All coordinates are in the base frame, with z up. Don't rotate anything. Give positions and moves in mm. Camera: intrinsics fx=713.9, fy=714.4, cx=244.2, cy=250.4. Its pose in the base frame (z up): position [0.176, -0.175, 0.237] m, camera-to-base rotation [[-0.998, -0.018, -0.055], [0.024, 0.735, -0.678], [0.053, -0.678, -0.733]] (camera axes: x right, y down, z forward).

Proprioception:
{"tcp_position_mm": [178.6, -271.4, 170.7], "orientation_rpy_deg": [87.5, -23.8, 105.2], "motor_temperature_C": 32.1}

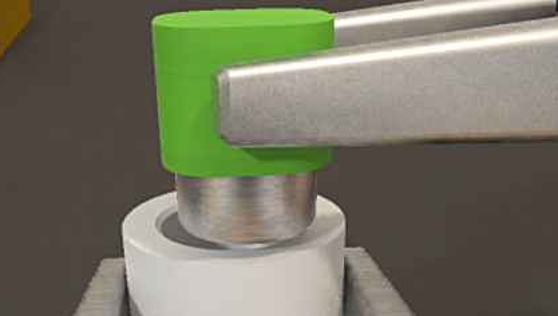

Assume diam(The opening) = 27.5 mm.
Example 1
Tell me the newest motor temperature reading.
32.1 C
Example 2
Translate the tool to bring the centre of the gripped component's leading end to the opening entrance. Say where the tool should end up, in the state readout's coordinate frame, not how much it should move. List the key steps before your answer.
Now at [178.6, -271.4, 170.7]
Move by [2.0, -6.4, -6.4]
x: 178.6 + 2.0 = 180.6
y: -271.4 - 6.4 = -277.8
z: 170.7 - 6.4 = 164.3
Answer: [180.6, -277.8, 164.3]
